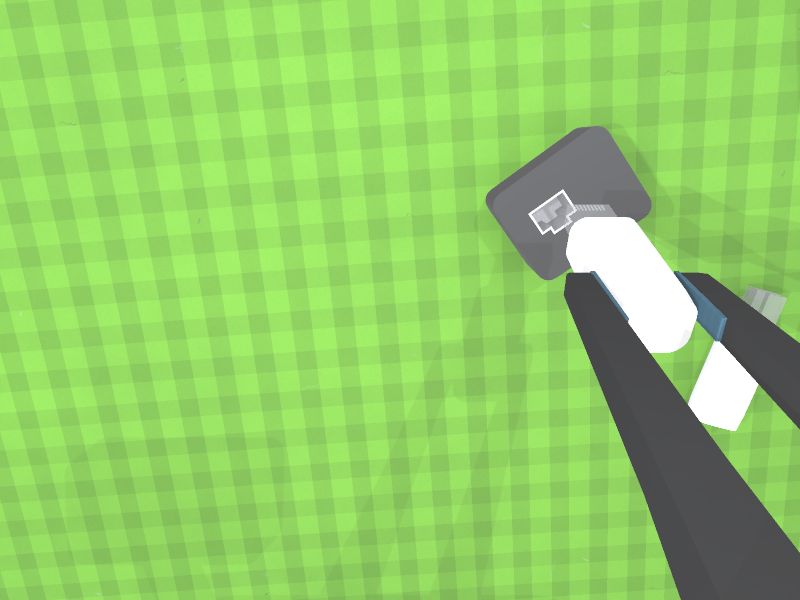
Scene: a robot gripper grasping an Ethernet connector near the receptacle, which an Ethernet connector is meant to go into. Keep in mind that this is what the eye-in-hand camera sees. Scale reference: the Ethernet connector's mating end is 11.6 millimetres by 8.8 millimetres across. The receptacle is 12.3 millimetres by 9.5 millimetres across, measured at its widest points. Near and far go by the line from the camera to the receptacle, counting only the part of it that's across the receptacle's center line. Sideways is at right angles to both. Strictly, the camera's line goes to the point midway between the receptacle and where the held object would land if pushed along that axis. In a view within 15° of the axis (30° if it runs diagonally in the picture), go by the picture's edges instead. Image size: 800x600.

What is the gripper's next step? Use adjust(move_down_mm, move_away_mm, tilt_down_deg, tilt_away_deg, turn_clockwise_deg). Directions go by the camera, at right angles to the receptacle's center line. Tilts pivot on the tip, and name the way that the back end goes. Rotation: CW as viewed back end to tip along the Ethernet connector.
adjust(3.2, 0.0, -18, -8, -36)

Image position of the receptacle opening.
x=552, y=212

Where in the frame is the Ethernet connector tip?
x=585, y=214

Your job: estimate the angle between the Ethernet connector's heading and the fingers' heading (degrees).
8

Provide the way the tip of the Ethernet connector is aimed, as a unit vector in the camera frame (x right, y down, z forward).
[-0.01, -0.56, 0.83]

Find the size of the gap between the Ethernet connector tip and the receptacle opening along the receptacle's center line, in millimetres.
32.0

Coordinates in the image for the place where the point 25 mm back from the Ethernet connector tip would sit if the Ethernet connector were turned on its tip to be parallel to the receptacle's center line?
x=617, y=227

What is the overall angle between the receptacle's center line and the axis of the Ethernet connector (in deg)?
19
